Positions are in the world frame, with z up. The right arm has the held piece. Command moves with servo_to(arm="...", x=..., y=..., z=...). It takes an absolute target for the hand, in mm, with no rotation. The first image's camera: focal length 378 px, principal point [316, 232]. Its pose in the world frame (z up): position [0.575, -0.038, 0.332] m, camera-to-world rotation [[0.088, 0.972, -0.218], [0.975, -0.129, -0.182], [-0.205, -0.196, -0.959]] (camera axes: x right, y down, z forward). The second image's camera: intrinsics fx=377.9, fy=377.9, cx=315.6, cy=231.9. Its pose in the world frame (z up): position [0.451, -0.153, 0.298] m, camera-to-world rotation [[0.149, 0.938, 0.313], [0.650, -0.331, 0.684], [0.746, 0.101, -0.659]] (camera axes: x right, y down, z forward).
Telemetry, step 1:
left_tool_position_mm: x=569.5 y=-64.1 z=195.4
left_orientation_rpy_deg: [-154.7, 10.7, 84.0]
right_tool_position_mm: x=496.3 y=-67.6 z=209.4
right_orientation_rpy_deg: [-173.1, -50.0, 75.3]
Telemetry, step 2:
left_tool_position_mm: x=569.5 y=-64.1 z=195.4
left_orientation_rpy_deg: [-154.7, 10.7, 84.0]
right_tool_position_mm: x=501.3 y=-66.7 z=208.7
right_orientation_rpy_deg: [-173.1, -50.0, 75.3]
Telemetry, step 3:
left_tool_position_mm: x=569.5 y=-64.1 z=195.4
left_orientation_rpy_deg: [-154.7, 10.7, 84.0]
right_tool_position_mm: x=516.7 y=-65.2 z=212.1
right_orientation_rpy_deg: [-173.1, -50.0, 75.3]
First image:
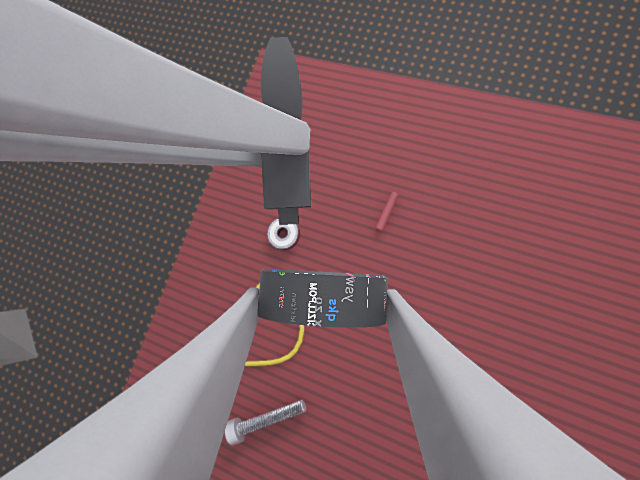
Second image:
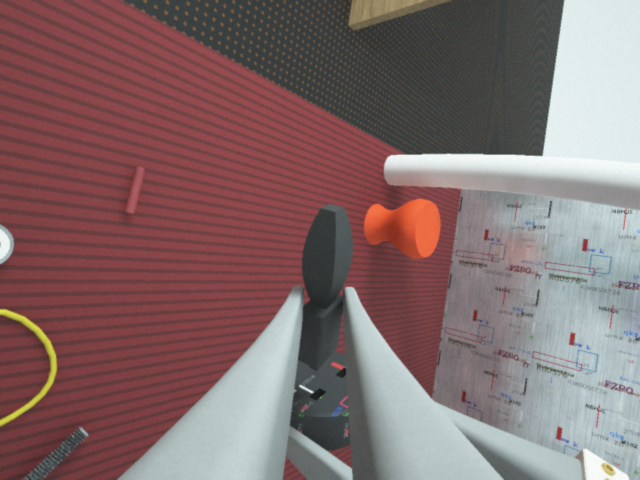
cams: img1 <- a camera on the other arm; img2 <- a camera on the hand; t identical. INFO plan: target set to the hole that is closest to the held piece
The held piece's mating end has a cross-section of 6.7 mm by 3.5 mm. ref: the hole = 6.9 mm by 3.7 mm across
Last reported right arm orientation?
[-173.1, -50.0, 75.3]
